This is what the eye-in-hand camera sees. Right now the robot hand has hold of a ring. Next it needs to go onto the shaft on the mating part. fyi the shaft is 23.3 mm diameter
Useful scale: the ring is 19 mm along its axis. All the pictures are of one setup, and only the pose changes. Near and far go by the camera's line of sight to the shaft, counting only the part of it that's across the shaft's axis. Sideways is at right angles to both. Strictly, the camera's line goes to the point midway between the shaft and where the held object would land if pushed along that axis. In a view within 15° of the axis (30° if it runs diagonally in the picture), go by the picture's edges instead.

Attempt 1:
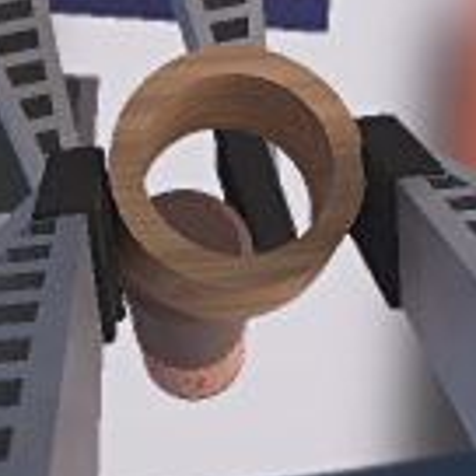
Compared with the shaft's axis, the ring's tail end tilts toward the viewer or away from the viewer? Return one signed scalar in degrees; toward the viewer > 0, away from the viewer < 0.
0

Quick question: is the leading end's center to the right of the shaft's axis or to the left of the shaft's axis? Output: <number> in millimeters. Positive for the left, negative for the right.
-6.7

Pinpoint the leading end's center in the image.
[225, 208]

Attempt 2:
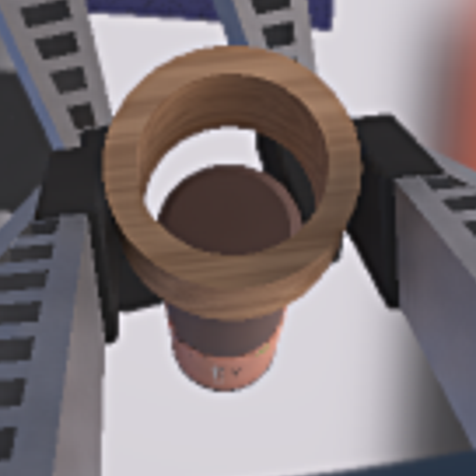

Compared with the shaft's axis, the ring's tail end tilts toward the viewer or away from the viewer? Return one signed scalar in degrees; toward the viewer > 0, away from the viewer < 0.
0

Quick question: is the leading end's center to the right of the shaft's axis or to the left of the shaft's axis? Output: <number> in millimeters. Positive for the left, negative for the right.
0.0

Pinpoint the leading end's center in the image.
[230, 207]

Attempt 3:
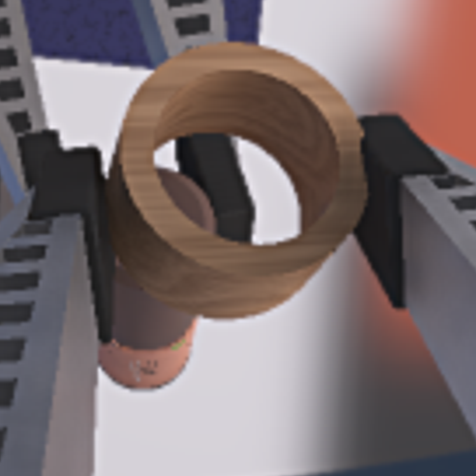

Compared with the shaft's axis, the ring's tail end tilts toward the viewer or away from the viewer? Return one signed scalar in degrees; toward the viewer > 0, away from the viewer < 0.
-3

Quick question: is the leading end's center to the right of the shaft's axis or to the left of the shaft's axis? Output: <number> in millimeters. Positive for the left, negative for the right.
-10.3

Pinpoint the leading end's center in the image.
[216, 209]

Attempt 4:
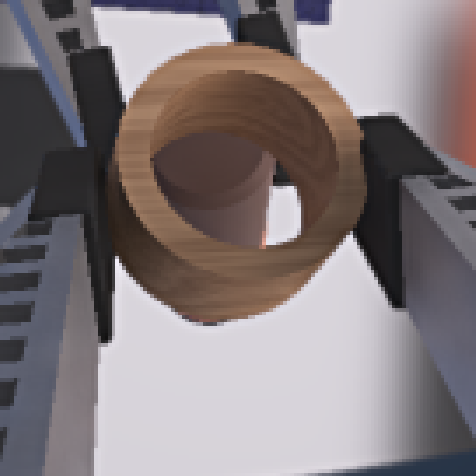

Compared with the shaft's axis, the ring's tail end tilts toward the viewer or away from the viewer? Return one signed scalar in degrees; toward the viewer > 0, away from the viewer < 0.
-4

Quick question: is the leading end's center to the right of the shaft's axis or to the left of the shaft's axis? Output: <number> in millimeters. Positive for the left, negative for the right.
-1.6

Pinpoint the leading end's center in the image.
[217, 209]

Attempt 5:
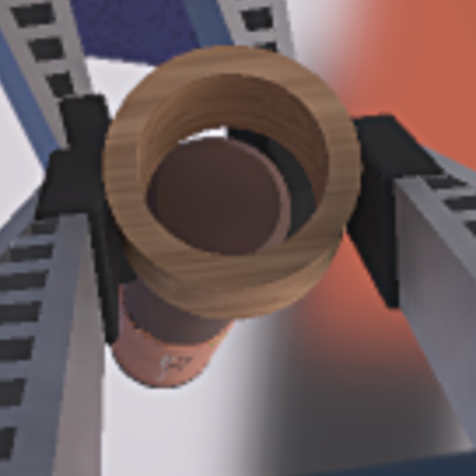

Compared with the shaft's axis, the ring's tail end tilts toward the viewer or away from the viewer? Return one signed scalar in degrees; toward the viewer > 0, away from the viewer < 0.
5

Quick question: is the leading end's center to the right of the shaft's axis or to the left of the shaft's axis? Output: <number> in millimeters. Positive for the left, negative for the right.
-1.9

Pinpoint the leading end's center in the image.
[230, 207]

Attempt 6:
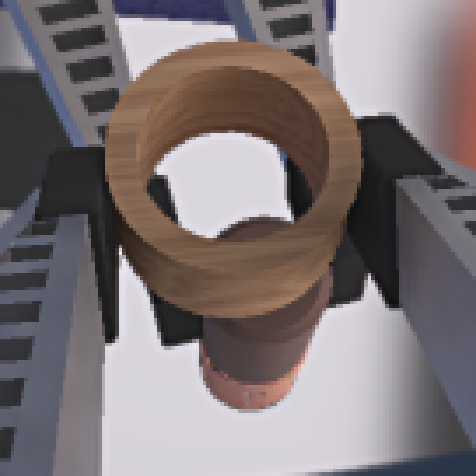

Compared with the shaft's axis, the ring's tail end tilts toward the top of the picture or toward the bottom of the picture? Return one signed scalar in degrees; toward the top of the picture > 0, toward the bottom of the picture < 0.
5

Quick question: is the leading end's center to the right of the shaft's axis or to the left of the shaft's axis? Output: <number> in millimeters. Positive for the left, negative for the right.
6.8

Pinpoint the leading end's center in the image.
[228, 208]

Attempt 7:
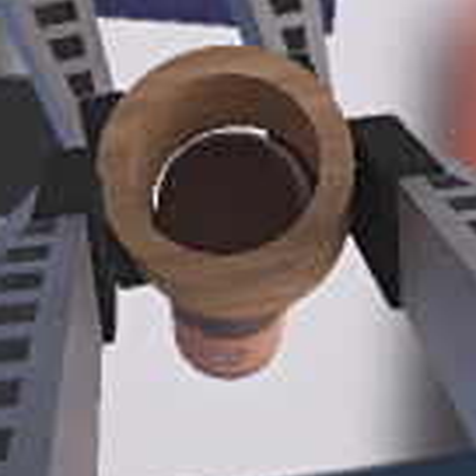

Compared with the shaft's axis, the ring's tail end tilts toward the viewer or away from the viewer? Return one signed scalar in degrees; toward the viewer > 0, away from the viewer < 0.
1

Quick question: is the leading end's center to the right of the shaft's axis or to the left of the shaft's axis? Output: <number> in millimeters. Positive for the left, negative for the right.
-0.4

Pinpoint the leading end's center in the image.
[236, 207]

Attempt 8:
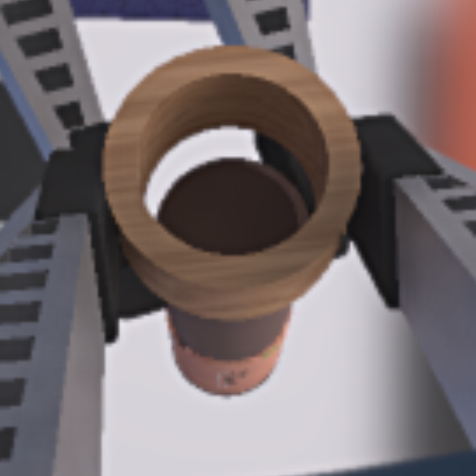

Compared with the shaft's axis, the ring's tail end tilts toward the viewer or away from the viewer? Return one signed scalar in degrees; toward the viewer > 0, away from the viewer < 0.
0

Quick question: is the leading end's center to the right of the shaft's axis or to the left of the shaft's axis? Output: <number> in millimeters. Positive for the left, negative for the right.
0.5

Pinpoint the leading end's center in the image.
[230, 207]
